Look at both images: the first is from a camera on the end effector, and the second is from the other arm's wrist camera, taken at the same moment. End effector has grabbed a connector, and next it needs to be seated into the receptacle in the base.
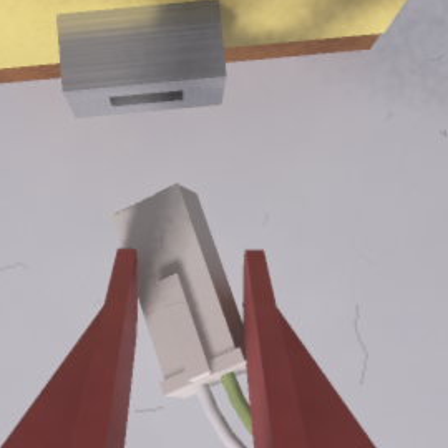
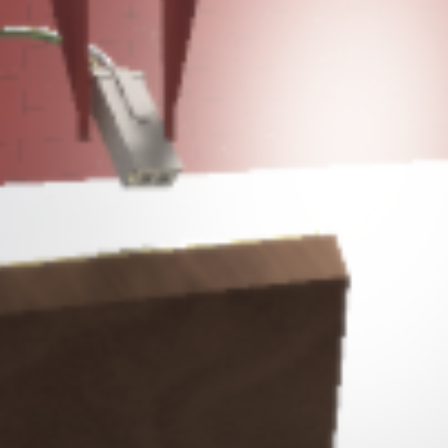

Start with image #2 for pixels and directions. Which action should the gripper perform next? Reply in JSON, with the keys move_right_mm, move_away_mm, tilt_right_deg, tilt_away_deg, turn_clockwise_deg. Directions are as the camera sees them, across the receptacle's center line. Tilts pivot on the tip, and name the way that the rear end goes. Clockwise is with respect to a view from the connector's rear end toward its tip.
{"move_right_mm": -1.7, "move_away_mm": 11.7, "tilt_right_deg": 11, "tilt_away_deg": 16, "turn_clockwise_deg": 23}

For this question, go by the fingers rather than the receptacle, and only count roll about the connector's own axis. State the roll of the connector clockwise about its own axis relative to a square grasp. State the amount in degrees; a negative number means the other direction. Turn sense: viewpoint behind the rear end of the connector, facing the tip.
-26
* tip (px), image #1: (154, 203)
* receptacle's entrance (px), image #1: (146, 98)
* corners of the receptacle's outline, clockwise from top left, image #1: (108, 97), (183, 90), (183, 99), (111, 106)
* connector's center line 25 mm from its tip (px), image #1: (207, 360)
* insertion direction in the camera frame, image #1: [-0.09, -0.99, 0.11]
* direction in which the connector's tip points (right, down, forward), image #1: [-0.31, -0.89, 0.34]
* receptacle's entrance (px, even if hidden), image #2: (165, 282)
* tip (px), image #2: (153, 179)
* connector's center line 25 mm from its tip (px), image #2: (115, 91)
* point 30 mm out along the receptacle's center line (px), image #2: (147, 188)
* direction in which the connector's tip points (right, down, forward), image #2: [0.39, 0.73, -0.56]
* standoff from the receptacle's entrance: 18.5 mm
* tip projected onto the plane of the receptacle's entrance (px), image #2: (165, 238)
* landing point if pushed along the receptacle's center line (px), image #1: (142, 81)

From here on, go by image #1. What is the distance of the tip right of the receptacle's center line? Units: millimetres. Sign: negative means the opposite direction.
-0.4

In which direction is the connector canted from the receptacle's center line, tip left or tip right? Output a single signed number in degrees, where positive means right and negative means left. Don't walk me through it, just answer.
-12

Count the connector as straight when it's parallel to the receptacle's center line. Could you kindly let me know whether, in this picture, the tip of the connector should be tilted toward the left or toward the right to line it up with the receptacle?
The tip should be tilted toward the right.
